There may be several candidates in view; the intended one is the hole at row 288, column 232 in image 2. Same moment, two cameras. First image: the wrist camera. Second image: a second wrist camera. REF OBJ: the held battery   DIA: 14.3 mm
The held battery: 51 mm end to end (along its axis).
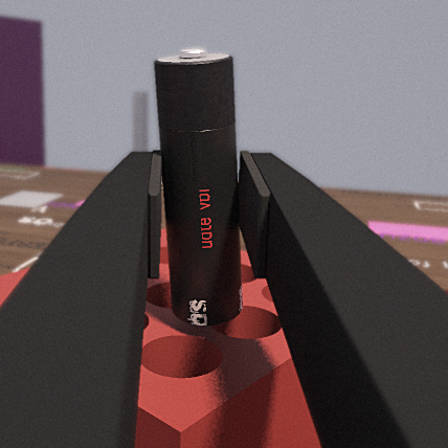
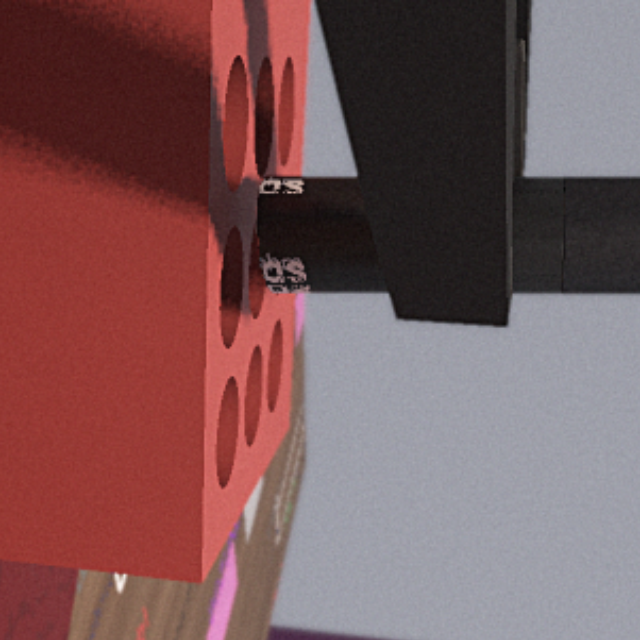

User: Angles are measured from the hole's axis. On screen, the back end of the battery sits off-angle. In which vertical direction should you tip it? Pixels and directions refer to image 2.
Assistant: Down

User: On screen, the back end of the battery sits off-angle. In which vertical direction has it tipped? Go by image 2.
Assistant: Up

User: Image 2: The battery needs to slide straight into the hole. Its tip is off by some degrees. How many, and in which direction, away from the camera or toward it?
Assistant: 3 degrees, away from the camera.

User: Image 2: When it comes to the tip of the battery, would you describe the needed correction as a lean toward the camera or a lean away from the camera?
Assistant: Toward

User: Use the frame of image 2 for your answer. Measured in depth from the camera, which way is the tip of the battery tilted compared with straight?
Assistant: Away from the camera

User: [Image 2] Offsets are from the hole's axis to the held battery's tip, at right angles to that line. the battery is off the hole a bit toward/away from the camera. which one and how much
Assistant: away, 3.6 mm

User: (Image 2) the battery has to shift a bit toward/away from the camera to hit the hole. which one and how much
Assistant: toward, 3.6 mm

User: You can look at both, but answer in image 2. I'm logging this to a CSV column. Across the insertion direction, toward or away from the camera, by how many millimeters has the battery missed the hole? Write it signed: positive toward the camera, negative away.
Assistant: -3.6

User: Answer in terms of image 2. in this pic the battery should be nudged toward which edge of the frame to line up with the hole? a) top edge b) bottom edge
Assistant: b
